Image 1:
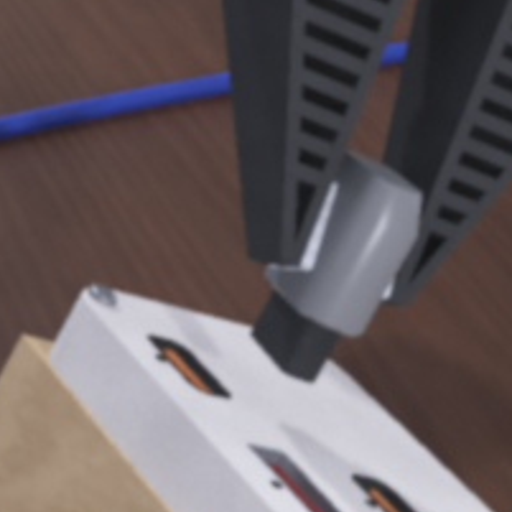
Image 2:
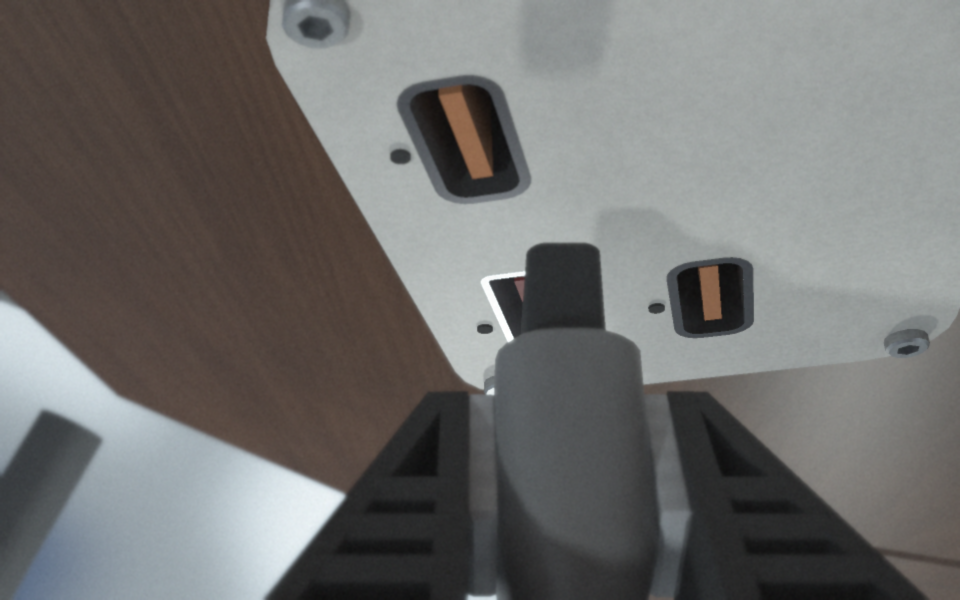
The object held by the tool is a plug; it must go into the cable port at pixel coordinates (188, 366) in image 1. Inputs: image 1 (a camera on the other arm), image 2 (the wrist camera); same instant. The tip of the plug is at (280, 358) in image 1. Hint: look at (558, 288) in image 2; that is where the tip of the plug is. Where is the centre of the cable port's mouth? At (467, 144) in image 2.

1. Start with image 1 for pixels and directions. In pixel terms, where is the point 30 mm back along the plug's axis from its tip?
(370, 197)
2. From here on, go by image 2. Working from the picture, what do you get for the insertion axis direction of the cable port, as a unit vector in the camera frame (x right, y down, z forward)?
[-0.02, -0.87, 0.48]
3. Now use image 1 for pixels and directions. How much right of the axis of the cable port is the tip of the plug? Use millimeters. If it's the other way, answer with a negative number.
12.5
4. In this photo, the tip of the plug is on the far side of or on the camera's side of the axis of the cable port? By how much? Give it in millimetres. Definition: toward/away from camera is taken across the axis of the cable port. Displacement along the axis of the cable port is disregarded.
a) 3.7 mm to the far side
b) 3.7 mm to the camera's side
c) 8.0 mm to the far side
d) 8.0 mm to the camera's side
b
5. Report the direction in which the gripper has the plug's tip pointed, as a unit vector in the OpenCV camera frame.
[-0.40, 0.85, 0.35]
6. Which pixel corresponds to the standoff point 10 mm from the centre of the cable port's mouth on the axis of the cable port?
(217, 316)
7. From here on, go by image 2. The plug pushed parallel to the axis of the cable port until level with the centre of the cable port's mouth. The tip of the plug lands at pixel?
(553, 202)
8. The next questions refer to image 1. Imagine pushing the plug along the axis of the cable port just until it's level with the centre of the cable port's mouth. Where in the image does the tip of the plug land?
(250, 409)
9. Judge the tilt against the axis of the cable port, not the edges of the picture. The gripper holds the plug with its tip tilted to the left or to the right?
The tip is tilted to the right.
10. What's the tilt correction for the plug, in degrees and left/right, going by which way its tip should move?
2° left
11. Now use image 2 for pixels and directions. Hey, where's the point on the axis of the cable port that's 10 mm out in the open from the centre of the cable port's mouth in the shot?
(468, 235)
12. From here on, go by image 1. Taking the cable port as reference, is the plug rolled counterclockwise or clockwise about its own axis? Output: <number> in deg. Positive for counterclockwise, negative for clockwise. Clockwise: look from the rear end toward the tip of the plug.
-13
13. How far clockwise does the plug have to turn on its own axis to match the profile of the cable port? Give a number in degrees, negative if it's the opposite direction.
-13
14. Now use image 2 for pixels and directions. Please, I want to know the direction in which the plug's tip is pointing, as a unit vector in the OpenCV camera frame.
[0.00, -0.85, 0.52]
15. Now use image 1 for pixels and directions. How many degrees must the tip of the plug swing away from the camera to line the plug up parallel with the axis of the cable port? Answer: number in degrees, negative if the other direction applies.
2
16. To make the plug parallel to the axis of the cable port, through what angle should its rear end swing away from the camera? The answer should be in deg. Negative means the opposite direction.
-2
